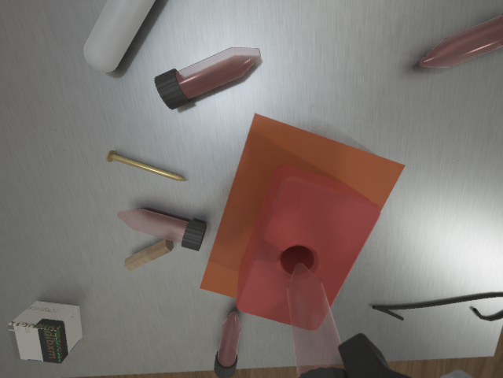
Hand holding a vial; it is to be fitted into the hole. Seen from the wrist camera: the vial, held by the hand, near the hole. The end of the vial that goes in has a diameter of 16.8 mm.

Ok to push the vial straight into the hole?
Not yet. Tilt the vial's tail end 3.3 deg right and 7.0 deg to the near side, pivoting on its tip. Shift the vial 1.1 mm to the near side. Then push it straight in.
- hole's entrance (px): [297, 262]
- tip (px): [299, 265]
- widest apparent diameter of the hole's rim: 35 px
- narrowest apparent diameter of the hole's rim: 30 px
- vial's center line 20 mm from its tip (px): [306, 298]
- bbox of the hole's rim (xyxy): [280, 247, 315, 277]
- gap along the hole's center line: 1.6 mm
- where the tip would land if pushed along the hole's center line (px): [299, 264]
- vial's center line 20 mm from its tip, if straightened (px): [308, 294]
